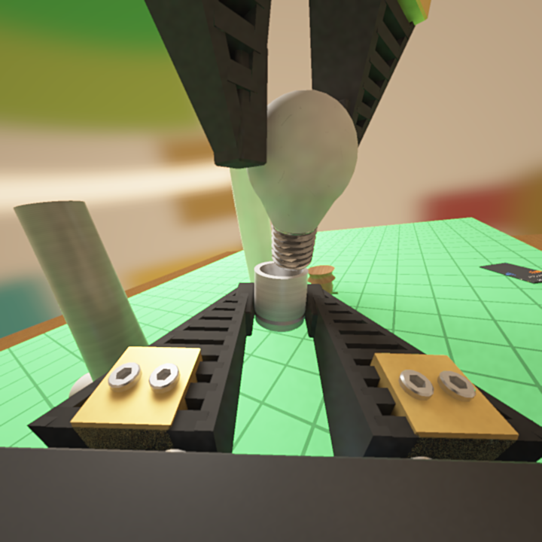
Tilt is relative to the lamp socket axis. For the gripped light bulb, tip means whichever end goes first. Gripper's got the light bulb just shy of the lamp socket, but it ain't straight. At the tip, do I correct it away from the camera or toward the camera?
Toward
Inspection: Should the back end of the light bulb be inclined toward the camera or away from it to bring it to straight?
The back end should be inclined 22.2° away from the camera.
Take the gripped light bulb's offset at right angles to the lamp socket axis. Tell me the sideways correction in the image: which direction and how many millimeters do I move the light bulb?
Left, 4.3 mm
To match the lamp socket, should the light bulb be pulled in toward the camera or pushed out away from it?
Pulled in
